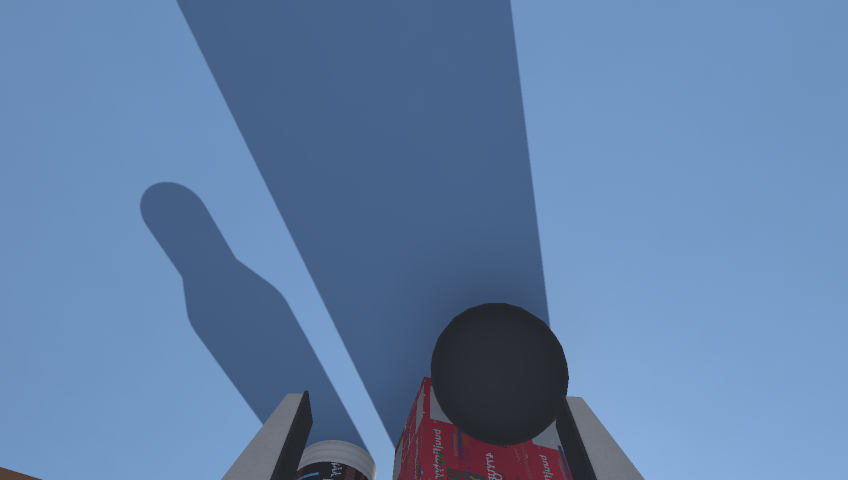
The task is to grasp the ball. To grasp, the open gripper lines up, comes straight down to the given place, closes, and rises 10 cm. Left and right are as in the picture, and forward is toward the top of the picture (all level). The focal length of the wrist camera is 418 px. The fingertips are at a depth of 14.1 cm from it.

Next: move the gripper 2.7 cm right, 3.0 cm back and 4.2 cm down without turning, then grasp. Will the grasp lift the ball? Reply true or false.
true
